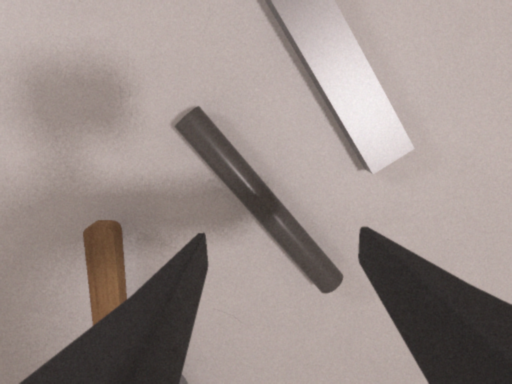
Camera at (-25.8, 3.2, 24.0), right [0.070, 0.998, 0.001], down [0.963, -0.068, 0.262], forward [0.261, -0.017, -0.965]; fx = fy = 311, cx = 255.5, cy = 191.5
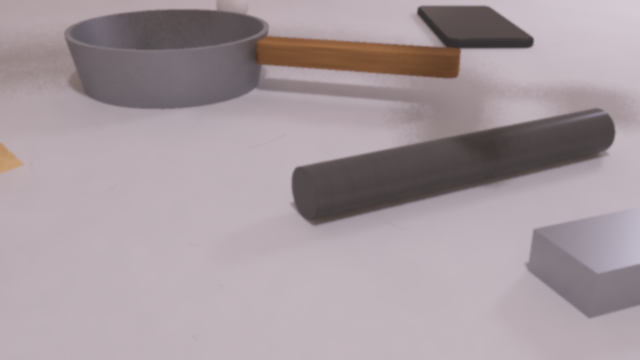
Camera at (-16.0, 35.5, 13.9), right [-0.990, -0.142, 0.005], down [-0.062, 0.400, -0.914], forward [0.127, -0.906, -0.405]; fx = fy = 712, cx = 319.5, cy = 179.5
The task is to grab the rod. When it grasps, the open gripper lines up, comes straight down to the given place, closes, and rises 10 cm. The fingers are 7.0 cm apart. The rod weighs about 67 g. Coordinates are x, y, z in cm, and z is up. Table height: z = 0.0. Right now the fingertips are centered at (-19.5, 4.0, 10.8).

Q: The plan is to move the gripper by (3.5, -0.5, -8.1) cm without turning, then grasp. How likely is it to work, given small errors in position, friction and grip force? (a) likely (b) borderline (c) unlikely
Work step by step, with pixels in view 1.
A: Open fingertips: (222, 245) and (316, 242)
Their height above the table: 2.8 cm
Way in: clear.
Between the pads: nothing. They close 0.4 cm short of it.
Answer: c

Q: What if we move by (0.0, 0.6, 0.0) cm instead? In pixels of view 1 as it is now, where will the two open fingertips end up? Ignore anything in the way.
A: (220, 248) and (372, 243)

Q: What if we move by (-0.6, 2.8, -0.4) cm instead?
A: (266, 229) and (415, 223)

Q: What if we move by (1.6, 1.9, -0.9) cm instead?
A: (251, 268) and (391, 263)

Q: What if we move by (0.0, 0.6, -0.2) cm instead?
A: (221, 246) and (370, 241)

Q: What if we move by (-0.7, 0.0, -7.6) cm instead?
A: (222, 191) and (323, 187)

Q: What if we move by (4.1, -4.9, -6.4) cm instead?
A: (158, 267) and (258, 263)

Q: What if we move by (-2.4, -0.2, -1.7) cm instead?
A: (202, 190) and (344, 185)
